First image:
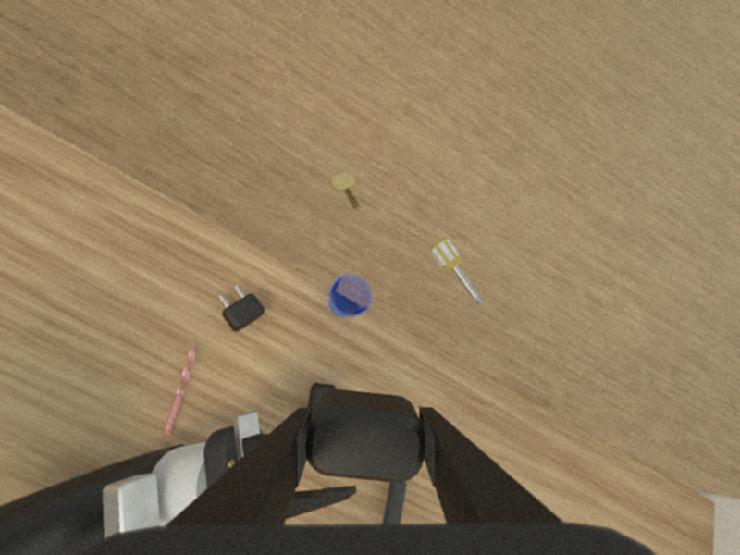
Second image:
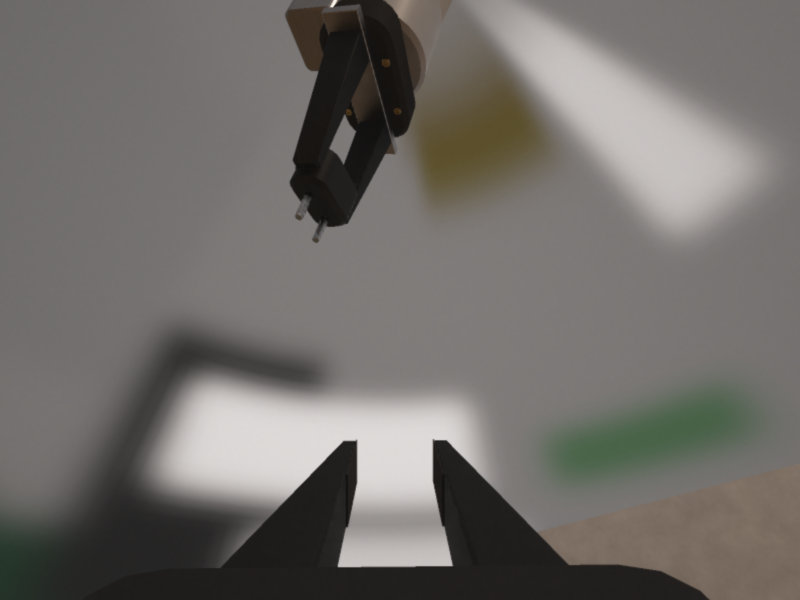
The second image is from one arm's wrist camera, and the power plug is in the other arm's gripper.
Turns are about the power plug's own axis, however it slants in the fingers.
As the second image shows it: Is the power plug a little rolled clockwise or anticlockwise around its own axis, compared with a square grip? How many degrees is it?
Anticlockwise, 6°
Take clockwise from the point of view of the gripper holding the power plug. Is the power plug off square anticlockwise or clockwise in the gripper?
Clockwise
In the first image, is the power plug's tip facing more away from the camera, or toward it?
Away
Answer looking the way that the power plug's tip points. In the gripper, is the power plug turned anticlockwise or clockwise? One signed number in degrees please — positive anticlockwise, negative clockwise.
-6
